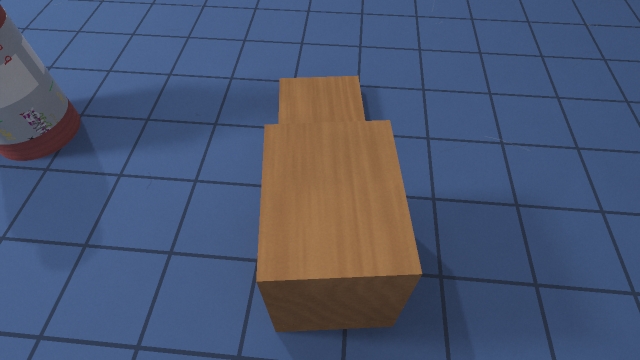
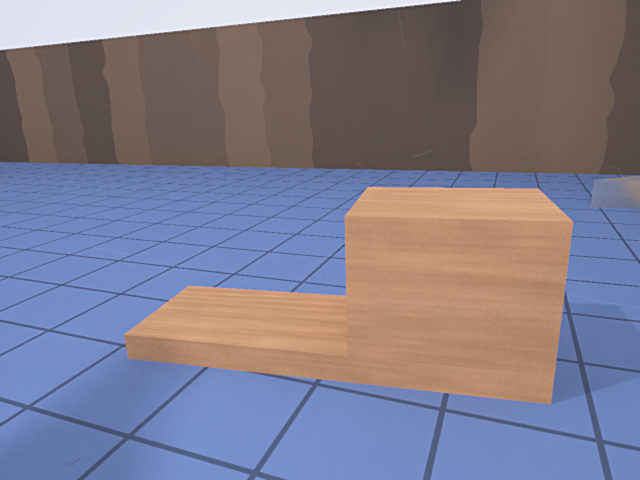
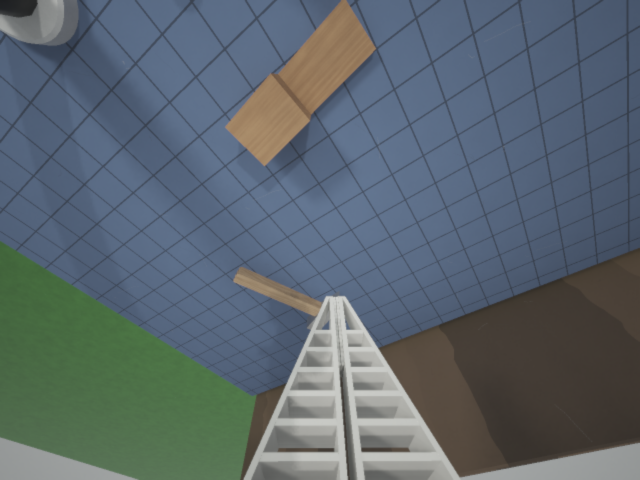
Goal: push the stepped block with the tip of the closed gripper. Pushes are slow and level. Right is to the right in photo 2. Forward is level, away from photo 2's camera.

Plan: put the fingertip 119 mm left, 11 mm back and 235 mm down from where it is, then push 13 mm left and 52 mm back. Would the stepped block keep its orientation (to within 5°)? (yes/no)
no
